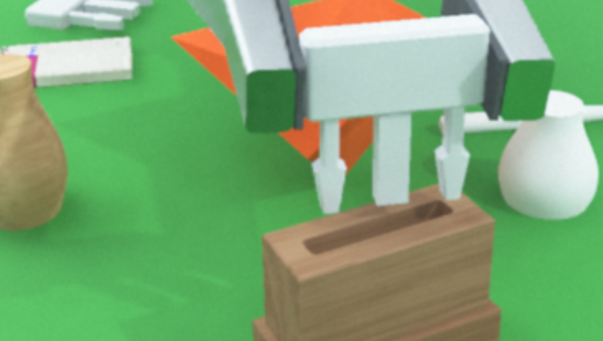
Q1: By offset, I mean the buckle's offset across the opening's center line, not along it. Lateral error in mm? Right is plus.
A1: 2.0 mm
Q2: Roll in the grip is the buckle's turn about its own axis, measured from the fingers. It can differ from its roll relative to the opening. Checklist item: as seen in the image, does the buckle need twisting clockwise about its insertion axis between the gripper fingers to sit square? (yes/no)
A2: Yes
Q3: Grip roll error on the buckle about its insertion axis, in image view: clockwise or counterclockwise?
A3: counterclockwise
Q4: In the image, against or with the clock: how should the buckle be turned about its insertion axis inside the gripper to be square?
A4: with the clock
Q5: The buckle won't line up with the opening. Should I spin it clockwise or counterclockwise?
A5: Spin it 16° counterclockwise.
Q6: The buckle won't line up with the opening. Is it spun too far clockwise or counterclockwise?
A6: It's spun 16° too far clockwise.
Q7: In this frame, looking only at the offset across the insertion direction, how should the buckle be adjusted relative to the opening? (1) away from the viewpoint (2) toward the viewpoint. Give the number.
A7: 2
